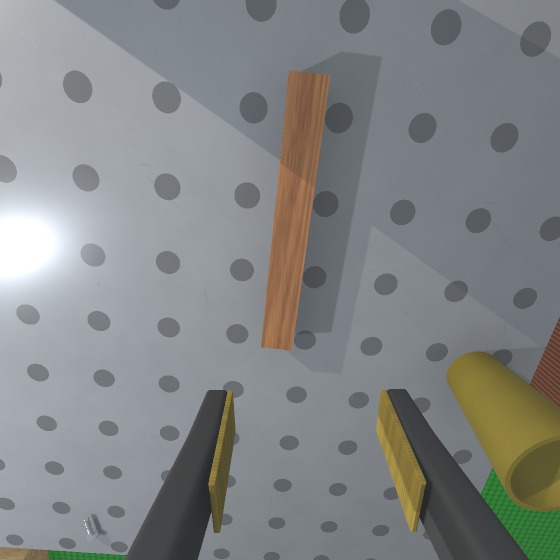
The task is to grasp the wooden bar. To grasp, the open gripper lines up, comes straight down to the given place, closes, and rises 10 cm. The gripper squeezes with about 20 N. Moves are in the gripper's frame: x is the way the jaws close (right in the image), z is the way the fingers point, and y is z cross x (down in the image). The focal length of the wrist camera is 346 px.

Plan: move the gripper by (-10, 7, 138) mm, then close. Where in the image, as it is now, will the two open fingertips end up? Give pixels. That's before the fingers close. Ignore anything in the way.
(243, 289) and (315, 289)

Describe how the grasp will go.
It's held firmly, and lifts cleanly.
